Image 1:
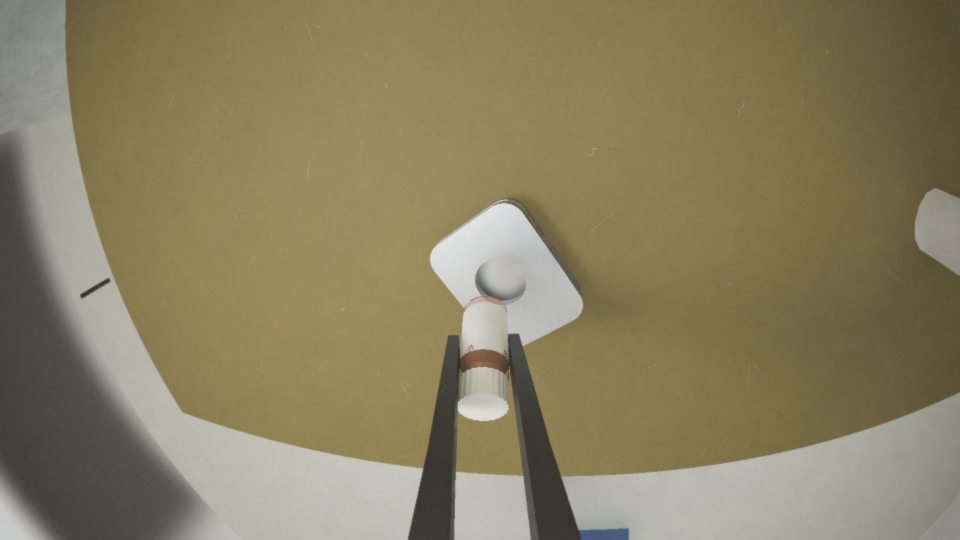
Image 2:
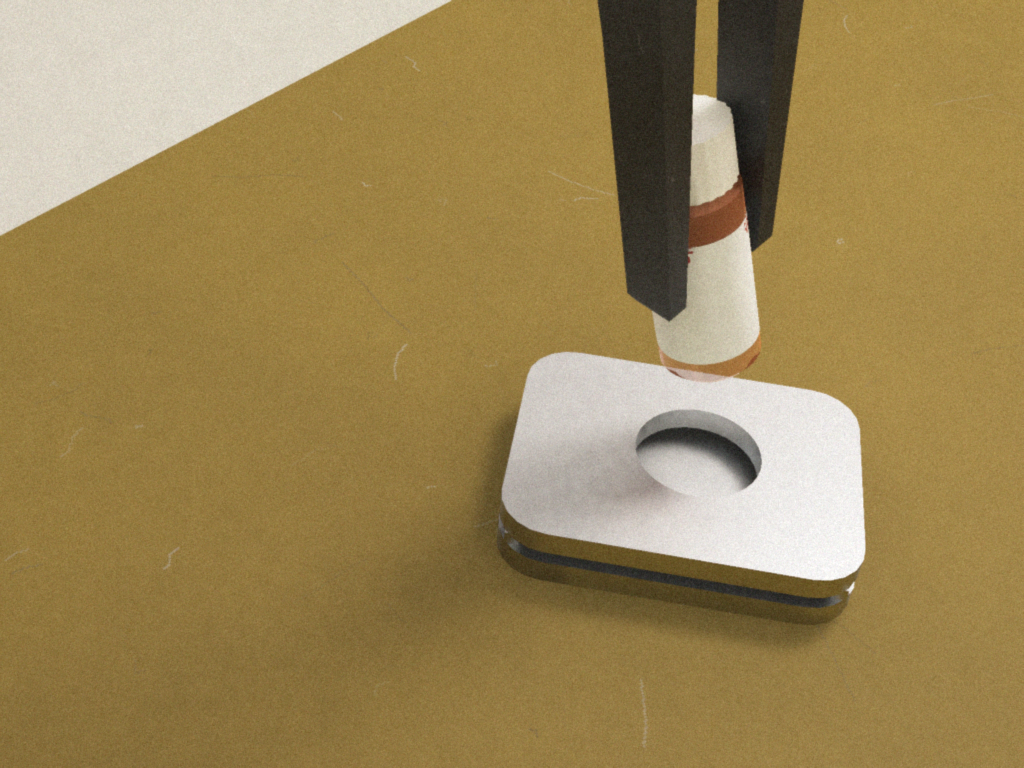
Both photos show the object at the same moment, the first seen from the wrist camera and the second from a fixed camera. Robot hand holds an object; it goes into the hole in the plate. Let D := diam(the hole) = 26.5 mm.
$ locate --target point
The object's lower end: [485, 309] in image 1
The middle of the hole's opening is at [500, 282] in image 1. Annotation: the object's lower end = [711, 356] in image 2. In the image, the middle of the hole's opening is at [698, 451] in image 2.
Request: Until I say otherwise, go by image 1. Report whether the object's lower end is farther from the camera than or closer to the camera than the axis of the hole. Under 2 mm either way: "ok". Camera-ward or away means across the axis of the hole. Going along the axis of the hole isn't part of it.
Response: farther
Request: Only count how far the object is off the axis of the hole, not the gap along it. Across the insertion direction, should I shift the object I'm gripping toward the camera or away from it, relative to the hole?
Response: I should shift it toward the camera.
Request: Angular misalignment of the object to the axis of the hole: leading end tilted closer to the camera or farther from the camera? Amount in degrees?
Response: 9° closer
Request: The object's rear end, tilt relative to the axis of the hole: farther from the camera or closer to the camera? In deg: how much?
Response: 9° farther
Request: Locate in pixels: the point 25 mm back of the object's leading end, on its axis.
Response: [484, 349]
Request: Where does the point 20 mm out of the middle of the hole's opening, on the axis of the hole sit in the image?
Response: [493, 300]
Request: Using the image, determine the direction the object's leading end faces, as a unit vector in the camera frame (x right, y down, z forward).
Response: [0.03, -0.60, 0.80]
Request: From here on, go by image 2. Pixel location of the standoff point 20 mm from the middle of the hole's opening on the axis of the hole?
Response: [715, 379]
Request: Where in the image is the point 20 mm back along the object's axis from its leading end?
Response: [699, 276]
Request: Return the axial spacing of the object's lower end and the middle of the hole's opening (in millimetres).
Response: 21.4
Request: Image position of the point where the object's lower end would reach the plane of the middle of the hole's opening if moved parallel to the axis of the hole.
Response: [693, 434]
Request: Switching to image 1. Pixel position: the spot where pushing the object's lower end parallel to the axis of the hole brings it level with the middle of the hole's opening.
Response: [493, 289]
